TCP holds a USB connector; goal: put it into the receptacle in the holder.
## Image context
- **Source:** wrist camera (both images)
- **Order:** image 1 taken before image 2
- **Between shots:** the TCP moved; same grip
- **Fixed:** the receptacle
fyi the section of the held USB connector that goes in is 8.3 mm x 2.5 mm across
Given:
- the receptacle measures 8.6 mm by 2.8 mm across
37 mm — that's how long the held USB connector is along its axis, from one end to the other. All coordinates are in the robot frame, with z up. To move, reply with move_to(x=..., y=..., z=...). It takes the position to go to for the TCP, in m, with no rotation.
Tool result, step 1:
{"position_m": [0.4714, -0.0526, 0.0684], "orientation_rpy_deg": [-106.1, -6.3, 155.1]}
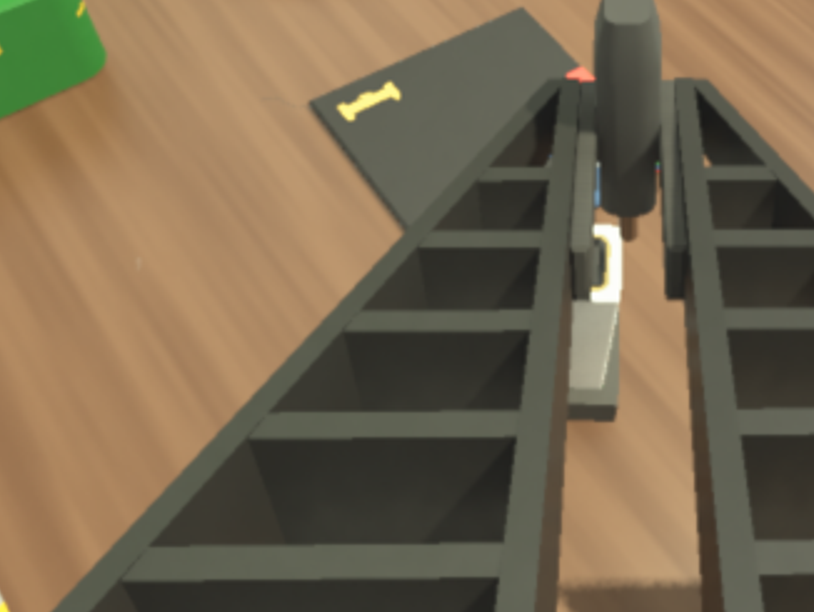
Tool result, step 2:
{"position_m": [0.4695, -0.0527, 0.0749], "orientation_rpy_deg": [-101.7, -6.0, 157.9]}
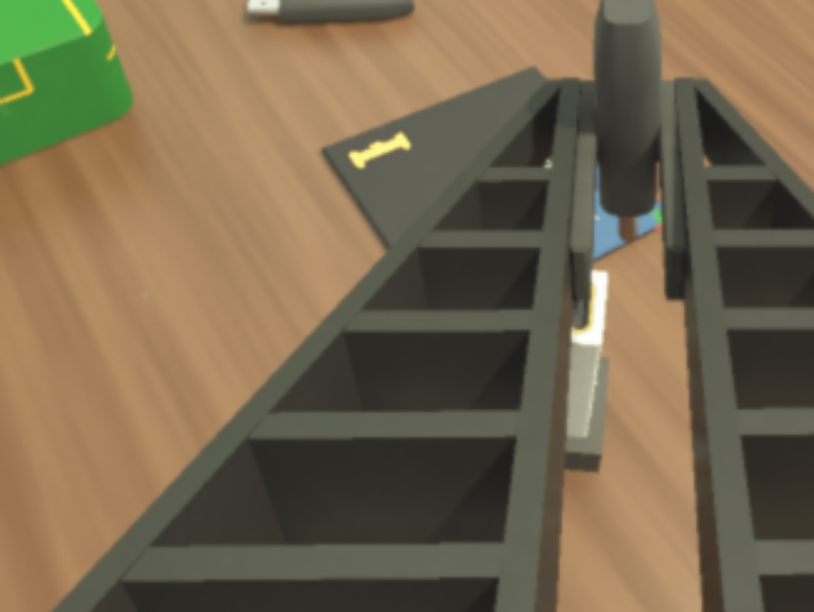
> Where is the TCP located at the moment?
[0.4695, -0.0527, 0.0749]

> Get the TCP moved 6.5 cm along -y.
move_to(x=0.4695, y=-0.1177, z=0.0749)
